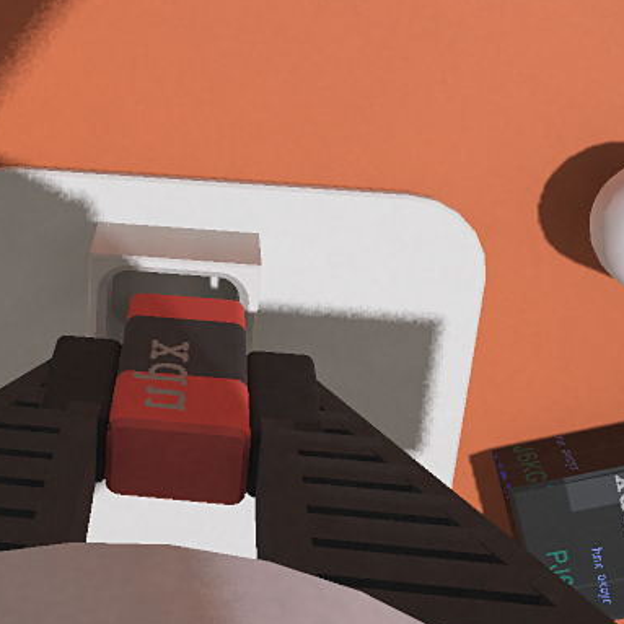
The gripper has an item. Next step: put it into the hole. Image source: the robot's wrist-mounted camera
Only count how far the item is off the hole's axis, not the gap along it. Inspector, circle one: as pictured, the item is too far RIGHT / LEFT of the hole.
Right
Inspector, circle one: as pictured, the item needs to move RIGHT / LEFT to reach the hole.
Left
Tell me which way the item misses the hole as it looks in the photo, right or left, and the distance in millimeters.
Right, 2 millimeters
